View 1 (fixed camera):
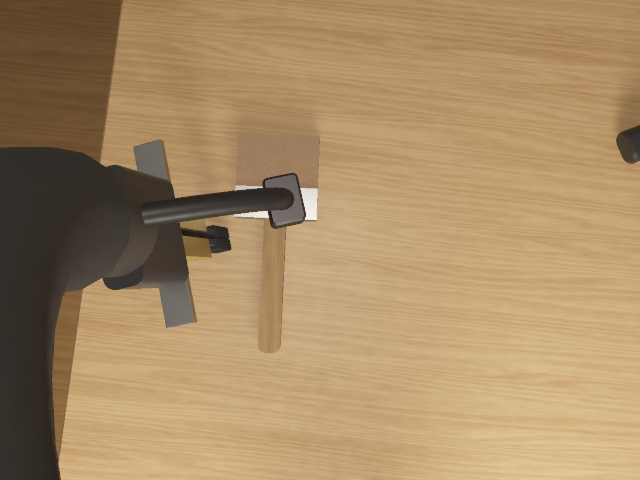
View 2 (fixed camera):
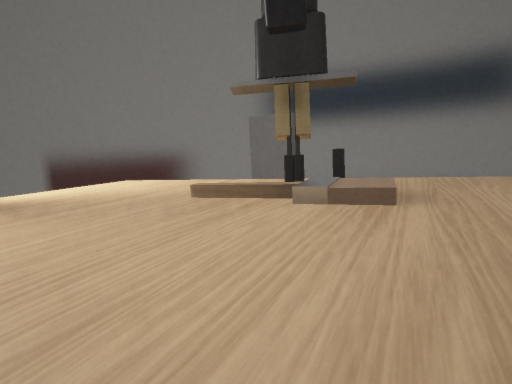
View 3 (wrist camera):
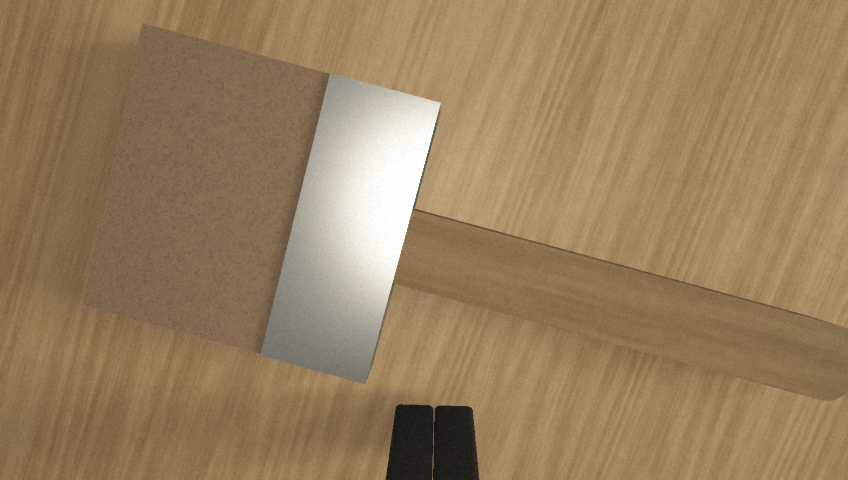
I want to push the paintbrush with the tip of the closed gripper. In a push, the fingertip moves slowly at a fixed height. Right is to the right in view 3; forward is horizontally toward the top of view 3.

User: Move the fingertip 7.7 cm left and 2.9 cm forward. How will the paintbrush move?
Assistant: It slides along with almost no turn.
